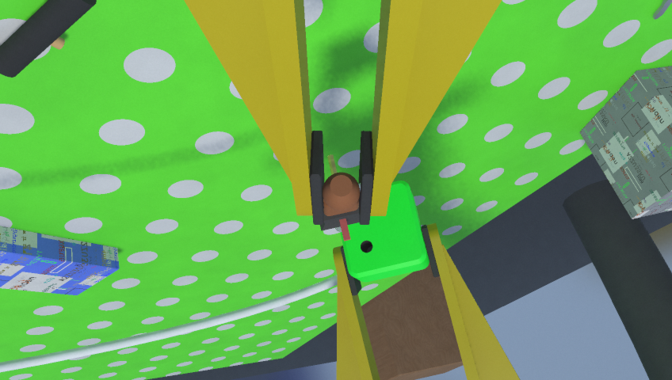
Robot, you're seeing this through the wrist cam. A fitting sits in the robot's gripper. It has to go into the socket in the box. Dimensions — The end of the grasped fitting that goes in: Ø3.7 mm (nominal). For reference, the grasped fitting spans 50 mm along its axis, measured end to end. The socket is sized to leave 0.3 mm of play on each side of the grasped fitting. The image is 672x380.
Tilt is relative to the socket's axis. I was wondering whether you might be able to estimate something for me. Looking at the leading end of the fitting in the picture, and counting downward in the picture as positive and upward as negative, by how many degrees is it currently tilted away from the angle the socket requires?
-3°
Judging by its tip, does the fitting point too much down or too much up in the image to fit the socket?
up
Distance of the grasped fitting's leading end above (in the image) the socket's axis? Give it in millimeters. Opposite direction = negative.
1
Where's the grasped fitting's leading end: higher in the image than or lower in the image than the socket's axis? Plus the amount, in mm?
higher, 1 mm
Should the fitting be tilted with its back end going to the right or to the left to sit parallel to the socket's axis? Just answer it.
left
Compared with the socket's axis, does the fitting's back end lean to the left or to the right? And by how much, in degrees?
right, 13°
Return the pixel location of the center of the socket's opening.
(366, 246)
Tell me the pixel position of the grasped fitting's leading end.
(341, 225)
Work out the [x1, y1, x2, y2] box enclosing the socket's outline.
[360, 240, 372, 252]
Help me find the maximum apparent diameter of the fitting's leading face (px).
13 px
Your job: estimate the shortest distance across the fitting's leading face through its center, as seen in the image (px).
13 px
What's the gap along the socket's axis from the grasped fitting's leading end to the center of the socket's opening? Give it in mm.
Can't tell exactly when looking along the axis: probably 24 to 42 mm. A side view would help.
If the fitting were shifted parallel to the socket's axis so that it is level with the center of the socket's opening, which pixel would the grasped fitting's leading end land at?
(360, 242)
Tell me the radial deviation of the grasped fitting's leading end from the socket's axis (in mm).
3 mm
